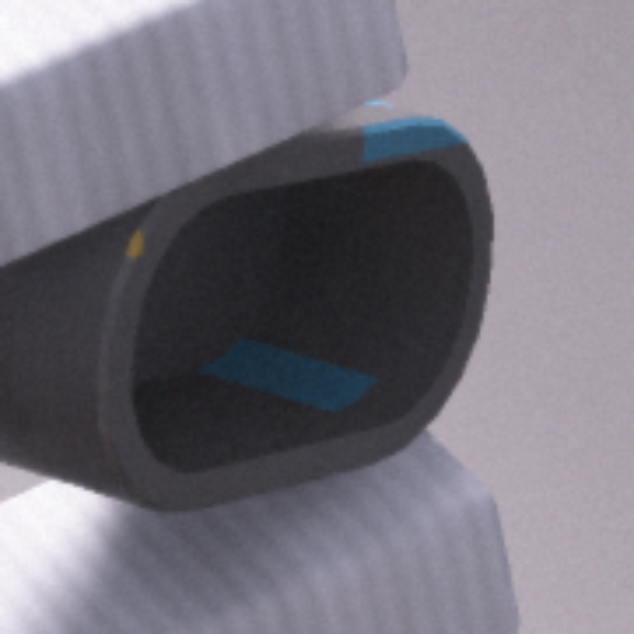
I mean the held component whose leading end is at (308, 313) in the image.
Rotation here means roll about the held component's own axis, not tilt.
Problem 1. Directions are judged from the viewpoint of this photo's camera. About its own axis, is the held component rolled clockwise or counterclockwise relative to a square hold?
Clockwise
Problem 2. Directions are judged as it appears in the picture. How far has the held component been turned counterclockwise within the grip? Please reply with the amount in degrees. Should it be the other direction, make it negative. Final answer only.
-26
